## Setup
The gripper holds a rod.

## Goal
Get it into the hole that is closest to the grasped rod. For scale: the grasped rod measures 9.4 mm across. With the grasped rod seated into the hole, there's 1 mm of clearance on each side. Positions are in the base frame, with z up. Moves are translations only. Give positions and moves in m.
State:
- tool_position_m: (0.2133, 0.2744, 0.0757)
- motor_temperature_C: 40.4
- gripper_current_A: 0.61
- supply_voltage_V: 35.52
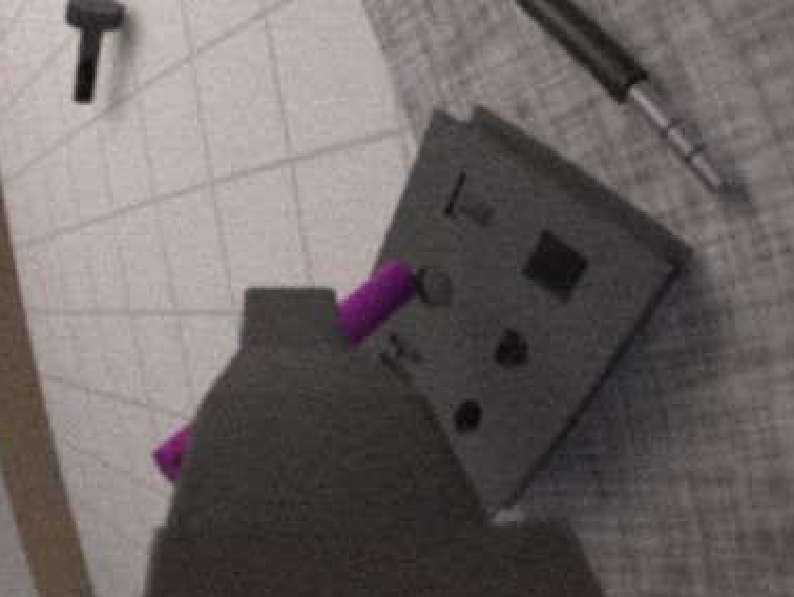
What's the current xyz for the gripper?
(0.2133, 0.2744, 0.0757)
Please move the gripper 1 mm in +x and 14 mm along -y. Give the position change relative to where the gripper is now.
(0.0010, -0.0140, 0.0000)
